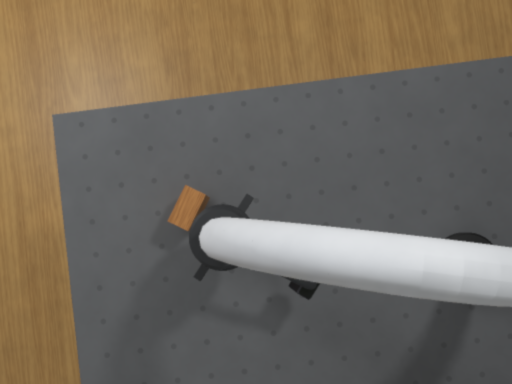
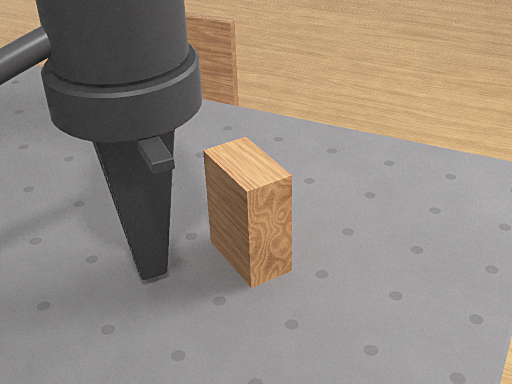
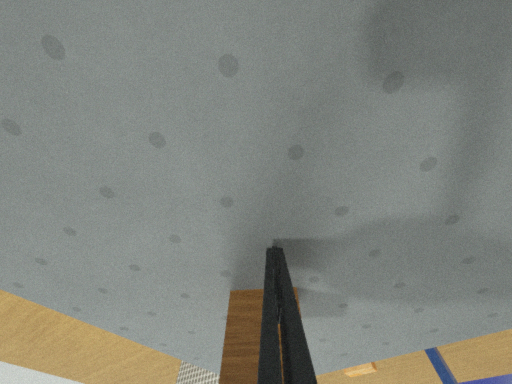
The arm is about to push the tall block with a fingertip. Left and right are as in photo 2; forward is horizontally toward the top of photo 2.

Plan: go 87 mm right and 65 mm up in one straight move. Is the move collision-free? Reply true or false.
false
